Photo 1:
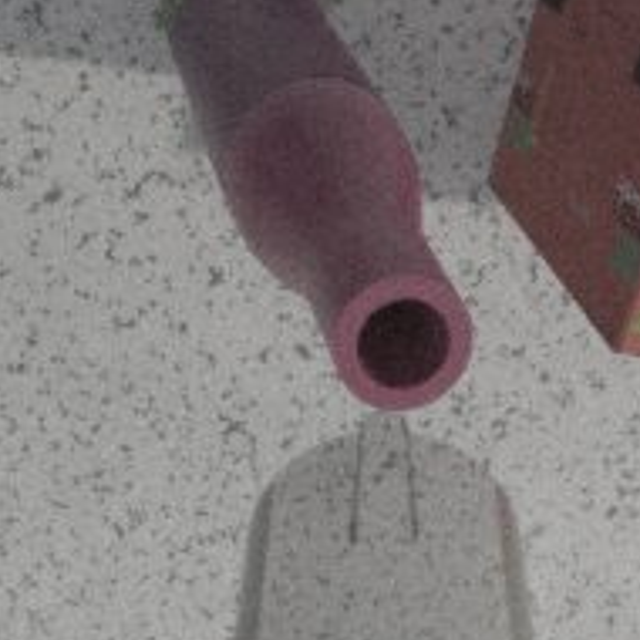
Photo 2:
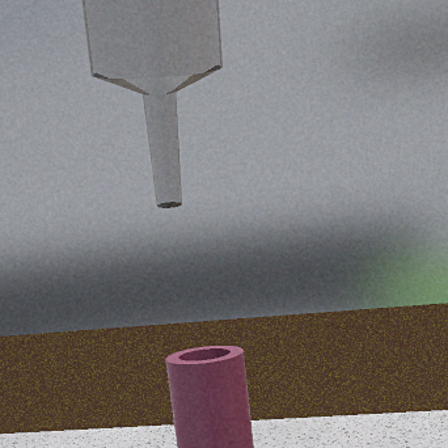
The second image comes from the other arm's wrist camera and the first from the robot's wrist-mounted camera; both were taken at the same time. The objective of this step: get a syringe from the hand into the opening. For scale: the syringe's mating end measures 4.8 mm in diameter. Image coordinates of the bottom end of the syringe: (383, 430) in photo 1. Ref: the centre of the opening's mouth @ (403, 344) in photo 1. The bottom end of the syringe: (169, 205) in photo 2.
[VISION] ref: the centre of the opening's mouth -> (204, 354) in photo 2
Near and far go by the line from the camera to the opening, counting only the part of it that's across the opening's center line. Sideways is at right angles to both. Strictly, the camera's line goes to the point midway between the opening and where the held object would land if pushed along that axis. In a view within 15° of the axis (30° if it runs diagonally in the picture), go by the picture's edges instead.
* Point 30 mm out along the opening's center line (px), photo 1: (482, 498)
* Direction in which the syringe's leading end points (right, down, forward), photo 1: [0.00, -0.59, 0.81]
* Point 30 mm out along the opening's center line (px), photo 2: (182, 171)
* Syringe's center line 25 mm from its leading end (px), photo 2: (153, 28)
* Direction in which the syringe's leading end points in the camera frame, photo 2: [0.05, 0.91, 0.42]
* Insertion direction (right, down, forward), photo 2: [0.10, 0.96, 0.24]
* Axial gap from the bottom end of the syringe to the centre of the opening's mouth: 25.3 mm
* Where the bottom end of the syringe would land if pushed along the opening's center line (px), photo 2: (189, 366)
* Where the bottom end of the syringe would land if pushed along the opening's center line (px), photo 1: (329, 307)

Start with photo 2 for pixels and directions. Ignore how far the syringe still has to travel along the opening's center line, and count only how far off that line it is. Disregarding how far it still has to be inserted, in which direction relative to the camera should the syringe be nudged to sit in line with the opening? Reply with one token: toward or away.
away

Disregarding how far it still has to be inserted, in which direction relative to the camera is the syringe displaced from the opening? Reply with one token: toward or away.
toward

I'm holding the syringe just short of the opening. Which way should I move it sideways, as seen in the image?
Right.

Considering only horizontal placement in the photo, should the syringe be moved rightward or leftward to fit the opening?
It should be moved rightward.

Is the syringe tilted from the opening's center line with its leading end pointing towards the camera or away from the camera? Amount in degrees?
Away, 11°

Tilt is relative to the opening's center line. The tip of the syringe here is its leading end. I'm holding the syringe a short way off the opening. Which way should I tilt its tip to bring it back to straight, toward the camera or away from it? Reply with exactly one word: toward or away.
toward

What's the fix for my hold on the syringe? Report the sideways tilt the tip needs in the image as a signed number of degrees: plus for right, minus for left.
2°

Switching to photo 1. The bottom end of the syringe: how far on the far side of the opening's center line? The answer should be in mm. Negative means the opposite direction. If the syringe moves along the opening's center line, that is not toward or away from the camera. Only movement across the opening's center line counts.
-6.5
